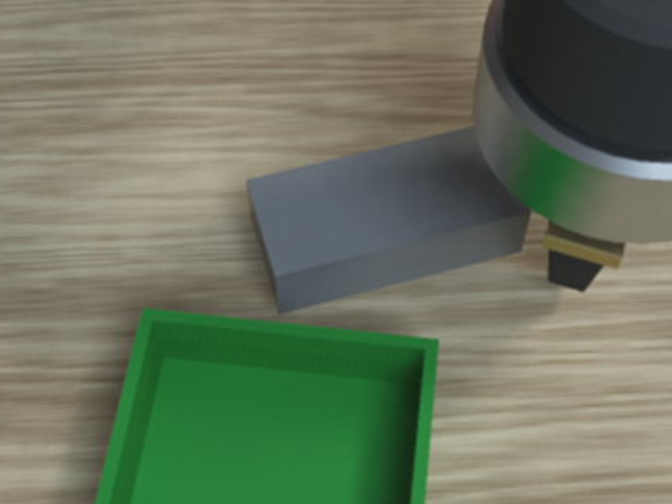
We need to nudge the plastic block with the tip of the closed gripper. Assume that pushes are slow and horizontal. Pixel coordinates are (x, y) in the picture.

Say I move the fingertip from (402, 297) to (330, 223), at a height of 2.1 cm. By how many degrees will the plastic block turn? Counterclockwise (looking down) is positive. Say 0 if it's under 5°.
-31
